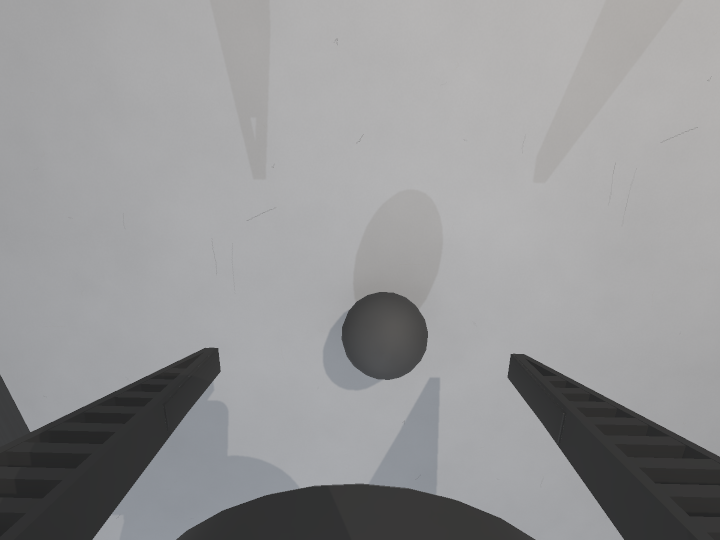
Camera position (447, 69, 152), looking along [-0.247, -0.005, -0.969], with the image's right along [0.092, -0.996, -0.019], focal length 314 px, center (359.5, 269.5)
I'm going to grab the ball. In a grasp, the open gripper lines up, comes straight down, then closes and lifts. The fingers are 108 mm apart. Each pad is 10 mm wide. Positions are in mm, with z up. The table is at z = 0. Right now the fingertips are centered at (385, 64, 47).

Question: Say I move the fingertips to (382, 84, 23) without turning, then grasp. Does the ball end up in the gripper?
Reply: Yes

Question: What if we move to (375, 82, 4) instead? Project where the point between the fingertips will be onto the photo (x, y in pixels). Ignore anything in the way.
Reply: (327, 332)

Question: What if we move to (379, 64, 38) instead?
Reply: (362, 364)

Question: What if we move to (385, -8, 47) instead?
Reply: (552, 380)

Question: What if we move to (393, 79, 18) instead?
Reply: (333, 310)
